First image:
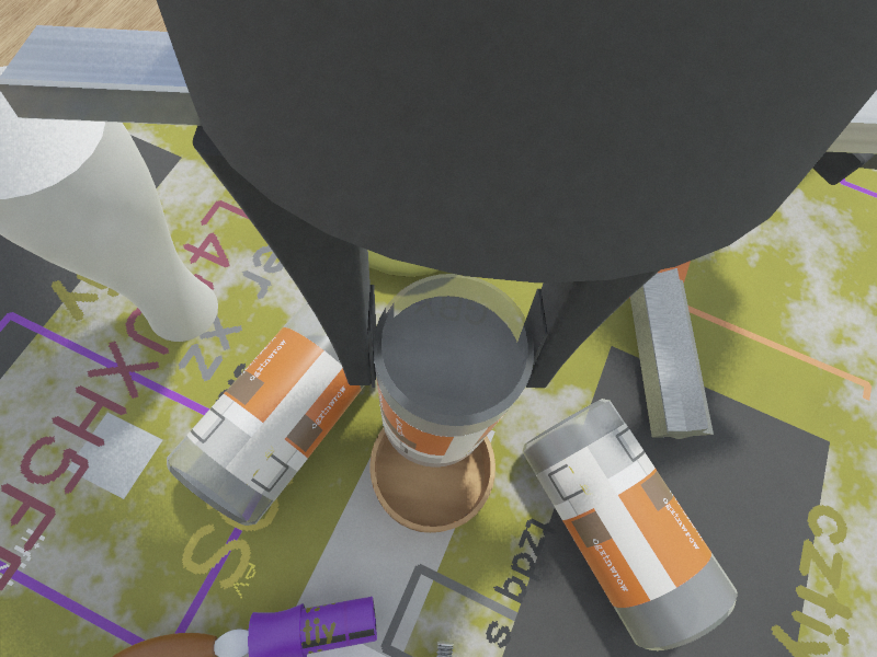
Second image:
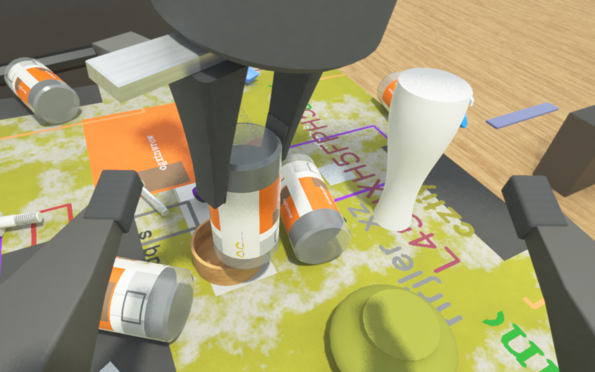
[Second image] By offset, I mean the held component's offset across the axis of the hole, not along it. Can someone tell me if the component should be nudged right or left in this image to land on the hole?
It should be nudged left.

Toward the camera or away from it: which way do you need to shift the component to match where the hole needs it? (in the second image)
Away
